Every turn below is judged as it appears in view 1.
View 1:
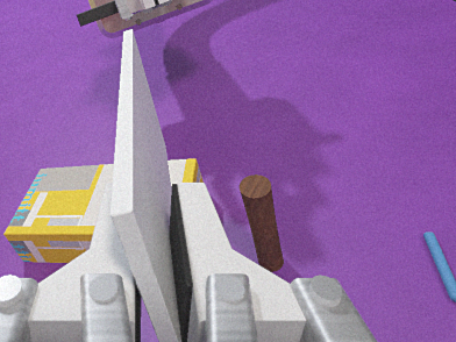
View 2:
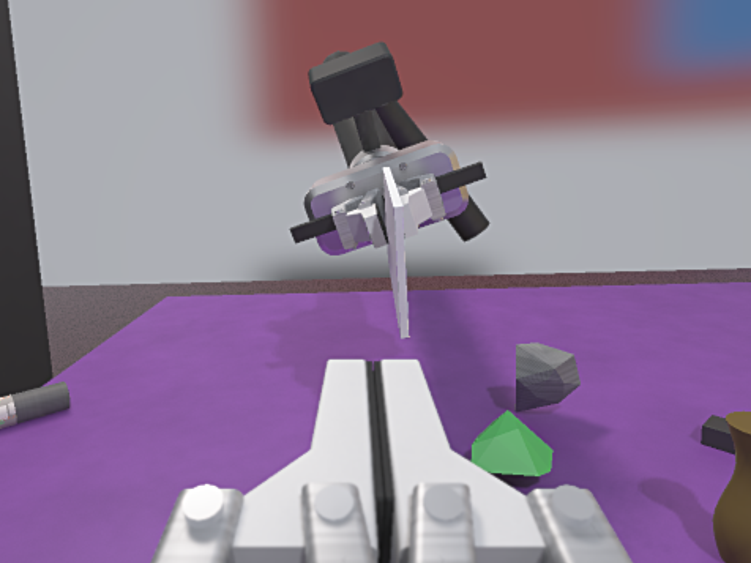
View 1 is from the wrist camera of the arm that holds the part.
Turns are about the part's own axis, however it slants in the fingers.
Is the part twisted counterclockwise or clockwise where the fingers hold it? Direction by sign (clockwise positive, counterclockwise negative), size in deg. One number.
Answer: -16

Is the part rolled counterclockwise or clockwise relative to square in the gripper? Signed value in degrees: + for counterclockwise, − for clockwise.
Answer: +16
